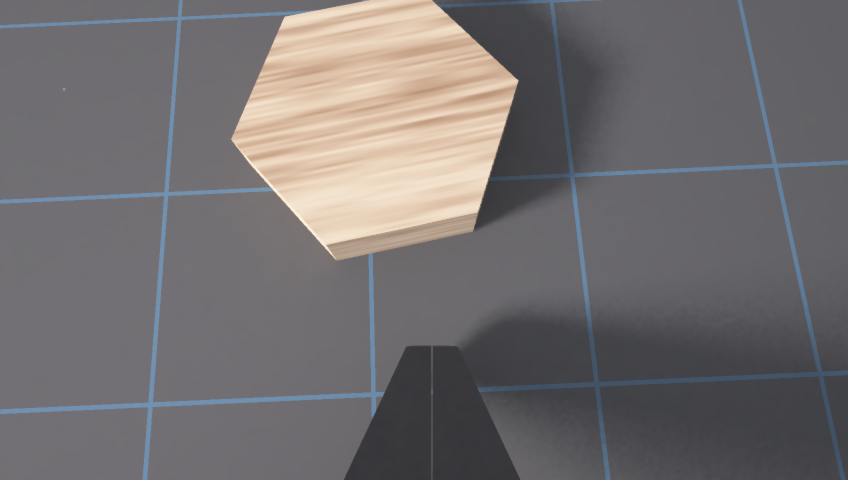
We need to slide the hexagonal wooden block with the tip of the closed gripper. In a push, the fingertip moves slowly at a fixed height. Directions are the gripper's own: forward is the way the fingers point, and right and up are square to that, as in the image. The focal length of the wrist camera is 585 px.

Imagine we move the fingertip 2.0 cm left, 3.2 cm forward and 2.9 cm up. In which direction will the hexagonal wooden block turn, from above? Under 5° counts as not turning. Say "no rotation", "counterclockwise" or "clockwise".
clockwise
